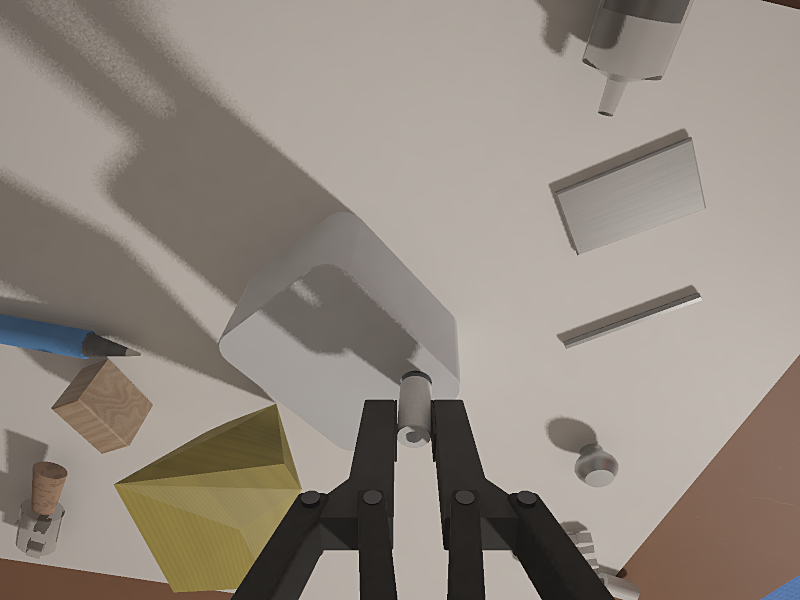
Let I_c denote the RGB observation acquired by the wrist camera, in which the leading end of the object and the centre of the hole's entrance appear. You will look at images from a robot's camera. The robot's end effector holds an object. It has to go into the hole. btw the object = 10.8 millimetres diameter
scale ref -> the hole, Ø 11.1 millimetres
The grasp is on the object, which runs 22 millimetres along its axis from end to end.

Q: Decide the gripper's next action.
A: It's lined up and straight, so push it straight in.
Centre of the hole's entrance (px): [416, 382]
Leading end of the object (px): [415, 387]
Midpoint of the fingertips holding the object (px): [413, 413]
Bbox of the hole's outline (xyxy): [400, 370, 431, 393]
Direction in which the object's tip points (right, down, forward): [0.06, -0.57, 0.82]
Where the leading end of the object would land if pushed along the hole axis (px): [415, 382]
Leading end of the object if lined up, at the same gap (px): [415, 387]
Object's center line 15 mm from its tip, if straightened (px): [414, 420]
